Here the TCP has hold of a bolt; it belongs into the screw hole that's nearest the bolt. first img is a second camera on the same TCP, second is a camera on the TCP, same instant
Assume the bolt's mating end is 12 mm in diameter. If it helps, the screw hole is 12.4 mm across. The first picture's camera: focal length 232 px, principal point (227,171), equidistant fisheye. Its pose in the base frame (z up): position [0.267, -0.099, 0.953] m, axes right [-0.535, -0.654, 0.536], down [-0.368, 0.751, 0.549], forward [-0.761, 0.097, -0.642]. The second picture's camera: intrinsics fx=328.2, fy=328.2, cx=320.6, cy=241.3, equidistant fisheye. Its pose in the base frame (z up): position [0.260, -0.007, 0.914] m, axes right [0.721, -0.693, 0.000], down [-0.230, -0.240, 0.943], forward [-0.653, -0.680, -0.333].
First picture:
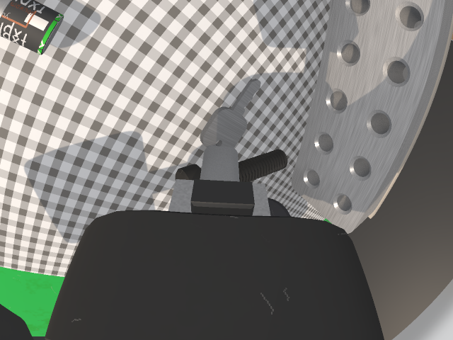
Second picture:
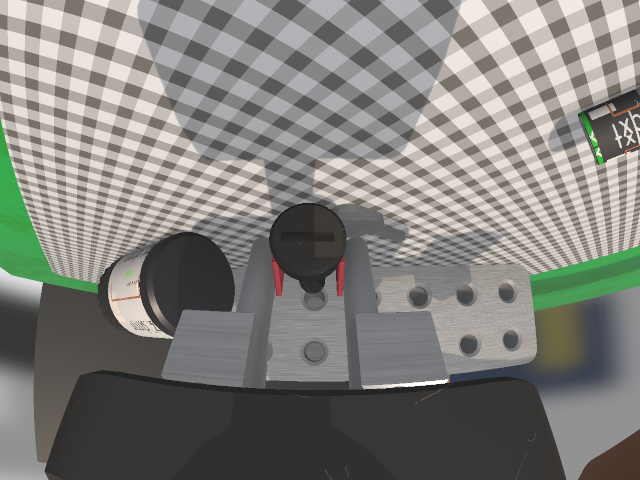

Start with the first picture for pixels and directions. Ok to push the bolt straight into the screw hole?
Yes. It's lined up and straight, so slide it straight in.
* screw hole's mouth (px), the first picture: (323,143)
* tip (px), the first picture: (280,158)
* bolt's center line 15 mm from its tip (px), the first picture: (261,165)
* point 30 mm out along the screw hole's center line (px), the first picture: (295,153)
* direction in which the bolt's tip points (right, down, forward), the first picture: [0.84, -0.29, 0.46]
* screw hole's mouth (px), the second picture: (314,297)
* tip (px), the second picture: (312,281)
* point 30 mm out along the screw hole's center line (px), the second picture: (313,287)
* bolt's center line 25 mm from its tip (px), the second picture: (310,267)
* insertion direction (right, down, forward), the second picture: [0.00, 0.33, 0.94]
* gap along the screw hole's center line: 42.4 mm
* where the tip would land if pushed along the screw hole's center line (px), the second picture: (314,297)
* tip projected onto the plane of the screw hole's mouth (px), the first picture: (323,143)
